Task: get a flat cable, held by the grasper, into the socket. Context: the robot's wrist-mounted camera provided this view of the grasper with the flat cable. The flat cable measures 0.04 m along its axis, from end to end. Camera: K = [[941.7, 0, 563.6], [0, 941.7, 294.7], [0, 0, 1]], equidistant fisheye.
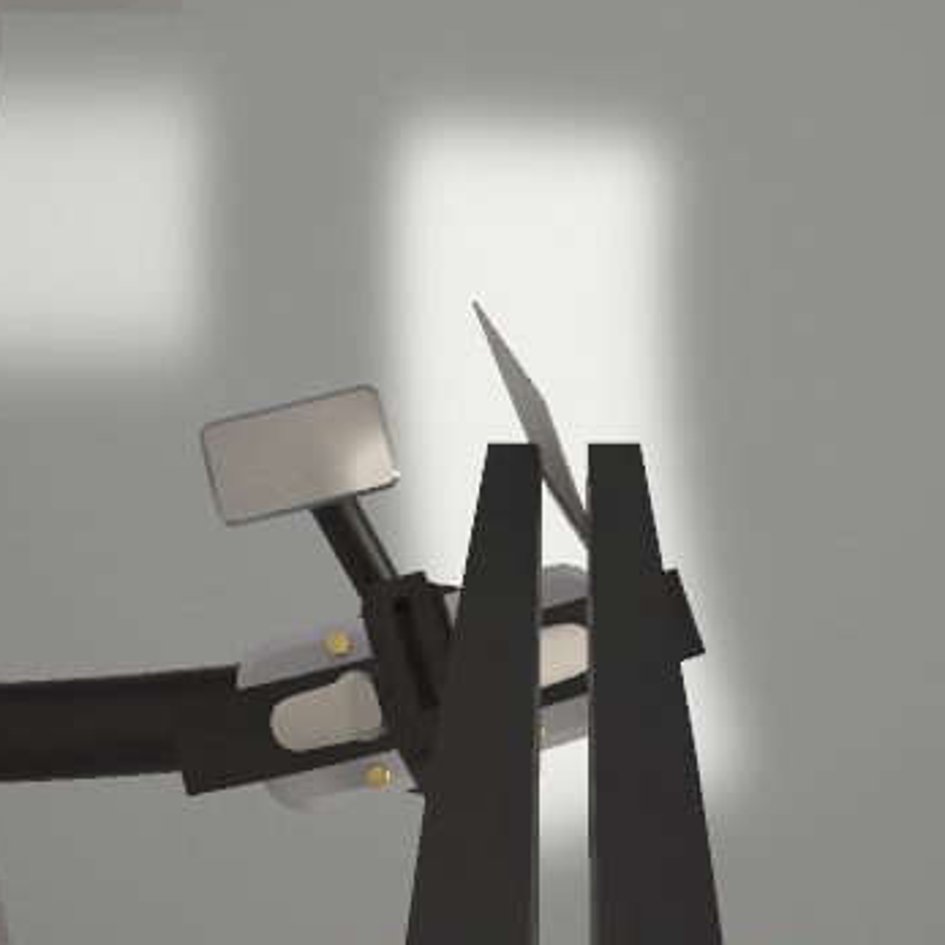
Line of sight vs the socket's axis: 25 deg
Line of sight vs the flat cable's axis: 25 deg
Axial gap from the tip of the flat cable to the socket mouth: 1.6 mm
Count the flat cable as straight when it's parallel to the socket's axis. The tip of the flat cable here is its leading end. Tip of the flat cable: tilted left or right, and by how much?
Right by 11°
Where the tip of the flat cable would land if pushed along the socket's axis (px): [577, 539]
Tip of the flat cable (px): [577, 533]
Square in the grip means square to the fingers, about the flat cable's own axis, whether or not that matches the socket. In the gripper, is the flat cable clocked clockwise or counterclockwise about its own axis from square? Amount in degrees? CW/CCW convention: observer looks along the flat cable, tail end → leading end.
30 deg counterclockwise
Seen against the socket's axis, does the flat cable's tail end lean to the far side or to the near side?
Near side
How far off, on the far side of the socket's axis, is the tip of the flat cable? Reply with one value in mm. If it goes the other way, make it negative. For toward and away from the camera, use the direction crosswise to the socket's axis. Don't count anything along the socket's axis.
12.5
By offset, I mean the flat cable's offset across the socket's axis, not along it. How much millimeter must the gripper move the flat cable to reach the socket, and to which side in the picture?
21.3 mm to the left
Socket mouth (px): [414, 650]
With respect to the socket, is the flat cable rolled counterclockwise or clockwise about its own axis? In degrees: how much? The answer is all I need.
10 deg counterclockwise
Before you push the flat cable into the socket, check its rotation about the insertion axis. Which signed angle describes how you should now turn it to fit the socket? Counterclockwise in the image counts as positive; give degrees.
-10°
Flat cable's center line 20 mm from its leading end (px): [548, 457]
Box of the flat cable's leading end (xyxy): [549, 491, 608, 576]
